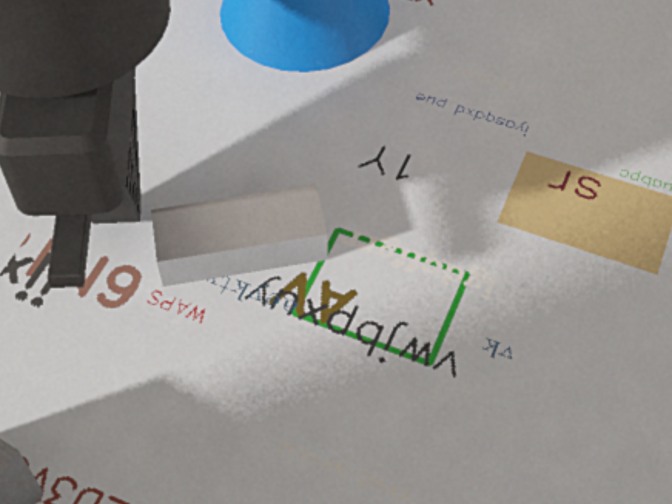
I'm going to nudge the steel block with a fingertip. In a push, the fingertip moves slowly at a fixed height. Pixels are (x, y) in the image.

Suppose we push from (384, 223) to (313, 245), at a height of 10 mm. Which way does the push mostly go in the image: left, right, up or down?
left

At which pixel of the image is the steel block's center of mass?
(239, 234)

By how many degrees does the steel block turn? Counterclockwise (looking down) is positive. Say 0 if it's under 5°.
-11
